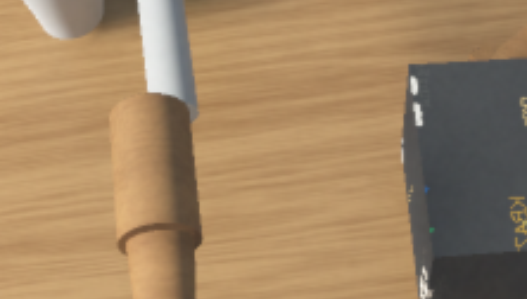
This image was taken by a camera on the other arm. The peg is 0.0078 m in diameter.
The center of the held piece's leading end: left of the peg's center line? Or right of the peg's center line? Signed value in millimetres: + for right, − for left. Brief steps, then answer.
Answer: Leading end at [149, 113], peg at [175, 115]
Gap along the axis ≈ 3.5 mm
Pushed straight on, it lands at [147, 94]
Its miss has a component of 25.0 px left
Scale that way ≈ 6.37 px/mm
Offset = 25.0 / 6.37 = 3.9 mm
=> -3.9
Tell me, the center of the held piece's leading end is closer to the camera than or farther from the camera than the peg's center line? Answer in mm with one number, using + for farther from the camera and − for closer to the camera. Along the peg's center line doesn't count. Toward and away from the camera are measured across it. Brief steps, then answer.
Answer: Leading end at [149, 113], peg at [175, 115]
Gap along the axis ≈ 3.5 mm
Pushed straight on, it lands at [147, 94]
Its miss has a component of 23.9 px closer to the camera
Scale that way ≈ 3.41 px/mm
Offset = 23.9 / 3.41 = 7.0 mm
=> -7.0
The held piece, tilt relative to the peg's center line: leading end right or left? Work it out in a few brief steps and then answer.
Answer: Leading end at [149, 113]
20 mm back along its center line: [159, 230]
If it were straight, that would be at [163, 230]
The difference has a component of 4.2 px left
At about 6.92 px/mm, that's 4.2 / 6.92 = 0.6 mm
Its rear end leans asin(0.6 / 20) = 2° that way, so its leading end points right
=> Right
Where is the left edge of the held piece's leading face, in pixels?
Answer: [109, 117]
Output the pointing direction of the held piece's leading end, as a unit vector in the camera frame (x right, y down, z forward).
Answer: [-0.14, -0.88, 0.46]
